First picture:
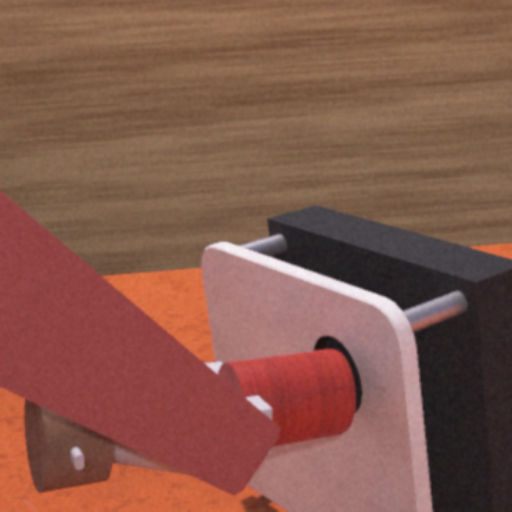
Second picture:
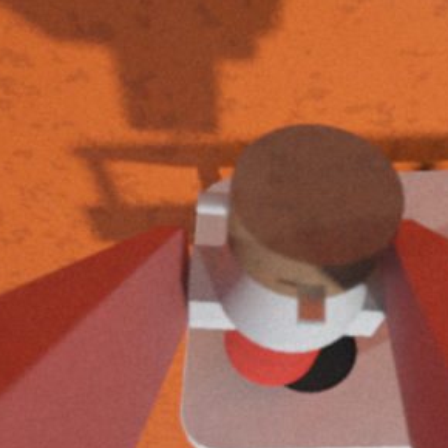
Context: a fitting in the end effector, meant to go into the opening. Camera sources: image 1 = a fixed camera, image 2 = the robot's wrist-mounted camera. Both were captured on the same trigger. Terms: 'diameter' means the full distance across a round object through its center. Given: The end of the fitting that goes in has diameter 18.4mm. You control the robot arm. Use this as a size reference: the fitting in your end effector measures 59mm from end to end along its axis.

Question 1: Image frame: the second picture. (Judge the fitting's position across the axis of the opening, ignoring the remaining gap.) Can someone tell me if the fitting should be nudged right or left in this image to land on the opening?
It should be nudged right.
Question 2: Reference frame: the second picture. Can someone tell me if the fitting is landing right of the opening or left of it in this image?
It's landing left of it.
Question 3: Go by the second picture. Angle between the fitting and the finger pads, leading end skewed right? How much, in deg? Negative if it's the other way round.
-11
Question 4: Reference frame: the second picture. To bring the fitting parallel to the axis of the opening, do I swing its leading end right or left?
right
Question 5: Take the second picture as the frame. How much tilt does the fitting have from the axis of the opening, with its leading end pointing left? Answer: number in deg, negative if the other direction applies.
9
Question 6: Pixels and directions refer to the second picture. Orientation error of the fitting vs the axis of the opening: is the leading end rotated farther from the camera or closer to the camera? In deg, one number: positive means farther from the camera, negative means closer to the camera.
11
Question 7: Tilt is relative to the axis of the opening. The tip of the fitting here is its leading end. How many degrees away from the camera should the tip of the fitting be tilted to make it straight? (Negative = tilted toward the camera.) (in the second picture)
-11°
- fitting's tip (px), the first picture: [338, 391]
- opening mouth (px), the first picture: [336, 375]
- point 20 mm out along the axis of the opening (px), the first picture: [256, 408]
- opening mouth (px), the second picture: [310, 350]
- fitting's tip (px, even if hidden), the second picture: [270, 341]
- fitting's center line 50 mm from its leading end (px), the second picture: [308, 225]
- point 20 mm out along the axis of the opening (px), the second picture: [306, 300]
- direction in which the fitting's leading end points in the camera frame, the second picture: [-0.16, 0.35, 0.92]
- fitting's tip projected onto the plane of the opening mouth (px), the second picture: [272, 352]
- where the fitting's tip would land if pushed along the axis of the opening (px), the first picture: [357, 383]
